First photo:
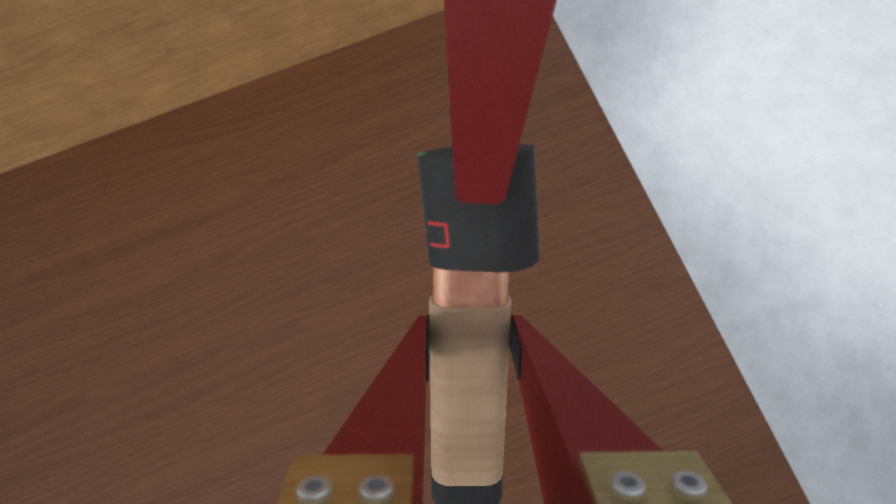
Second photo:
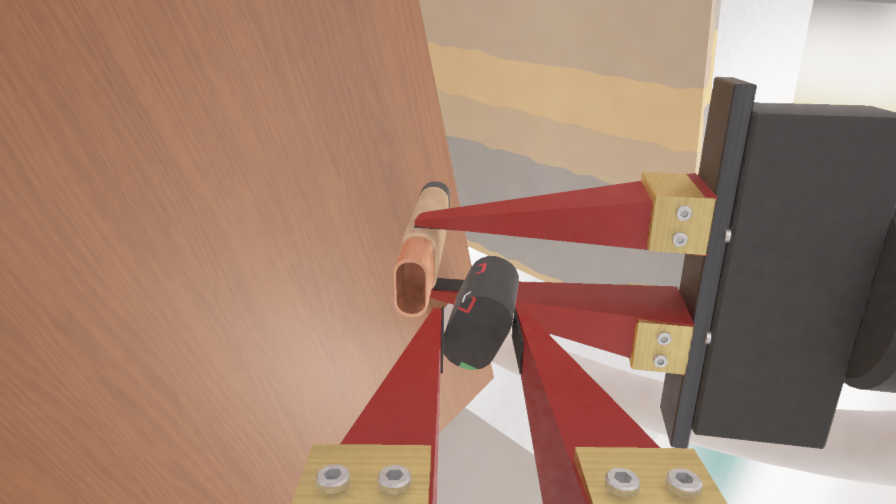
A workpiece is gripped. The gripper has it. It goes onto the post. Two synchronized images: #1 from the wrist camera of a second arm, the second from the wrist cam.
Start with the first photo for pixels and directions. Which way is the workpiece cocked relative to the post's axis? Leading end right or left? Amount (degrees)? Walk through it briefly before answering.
Leading end at (483, 260)
10 mm back along its center line: (479, 214)
If it were straight, that would be at (484, 215)
The difference has a component of 5.0 px left
At about 4.9 px/mm, that's 5.0 / 4.9 = 1.0 mm
Its back end leans asin(1.0 / 10) = 6° that way, so its leading end points right
=> right, 6°

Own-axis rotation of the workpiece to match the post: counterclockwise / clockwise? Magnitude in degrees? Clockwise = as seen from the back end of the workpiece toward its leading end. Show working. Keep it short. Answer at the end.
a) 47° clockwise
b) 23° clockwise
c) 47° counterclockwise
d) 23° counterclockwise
Across its leading end, its midline runs from (432, 258) to (538, 262)
Matched to the post, that would run from (427, 265) to (539, 254)
So it's rolled about 23° clockwise
=> d

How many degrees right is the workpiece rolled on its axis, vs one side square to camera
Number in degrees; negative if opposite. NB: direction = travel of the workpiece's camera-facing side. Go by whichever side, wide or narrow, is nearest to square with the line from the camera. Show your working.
Across its leading end, its midline runs from (432, 258) to (538, 262)
Square to the camera, that would run from (427, 264) to (540, 255)
So it's rolled about 20° left
=> -20

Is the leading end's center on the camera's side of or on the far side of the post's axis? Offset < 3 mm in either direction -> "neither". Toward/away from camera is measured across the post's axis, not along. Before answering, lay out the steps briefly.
The first photo: leading end at (483, 260), post at (471, 229)
The second photo: leading end at (486, 290), post at (410, 288)
Let g be the gap along the axis, d the offset away from the first photo's camera, and s the offset to the right in the first photo
s ≈ 2.9 mm
In the first photo it looks -6.4 mm out along the axis: 0.93 g + 0.37 d = -6.4
In the second photo it looks 21.5 mm across the axis (right is positive): -0.98 d - 0.21 s = 21.5
Solving: g = 2.1 mm, d = -22.6 mm
=> camera's side

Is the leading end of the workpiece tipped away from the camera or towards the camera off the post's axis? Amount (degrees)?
towards, 6°

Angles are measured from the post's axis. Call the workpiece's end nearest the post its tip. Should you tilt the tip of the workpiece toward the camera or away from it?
away

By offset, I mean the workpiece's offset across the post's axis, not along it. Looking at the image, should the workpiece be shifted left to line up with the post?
Yes

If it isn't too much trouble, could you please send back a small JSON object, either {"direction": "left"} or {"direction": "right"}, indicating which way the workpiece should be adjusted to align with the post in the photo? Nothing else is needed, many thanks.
{"direction": "left"}

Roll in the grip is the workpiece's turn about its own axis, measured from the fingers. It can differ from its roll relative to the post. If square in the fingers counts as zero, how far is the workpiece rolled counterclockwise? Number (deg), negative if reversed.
-22

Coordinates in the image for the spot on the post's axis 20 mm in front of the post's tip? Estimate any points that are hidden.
(473, 149)

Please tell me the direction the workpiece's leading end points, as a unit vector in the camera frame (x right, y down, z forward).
[0.09, 0.95, 0.29]

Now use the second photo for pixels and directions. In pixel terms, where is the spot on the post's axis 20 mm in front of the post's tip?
(401, 319)

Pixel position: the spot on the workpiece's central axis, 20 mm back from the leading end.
(477, 327)

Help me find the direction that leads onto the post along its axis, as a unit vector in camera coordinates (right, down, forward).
[0.07, -0.36, 0.93]

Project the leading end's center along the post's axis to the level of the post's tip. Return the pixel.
(486, 287)

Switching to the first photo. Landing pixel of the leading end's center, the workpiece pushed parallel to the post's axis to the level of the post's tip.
(483, 268)

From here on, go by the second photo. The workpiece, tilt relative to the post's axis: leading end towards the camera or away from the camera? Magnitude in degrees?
towards, 6°

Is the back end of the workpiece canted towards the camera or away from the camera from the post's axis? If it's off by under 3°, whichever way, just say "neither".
away

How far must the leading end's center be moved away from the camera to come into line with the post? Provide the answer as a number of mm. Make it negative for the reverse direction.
4.3

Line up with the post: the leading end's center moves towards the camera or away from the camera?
away
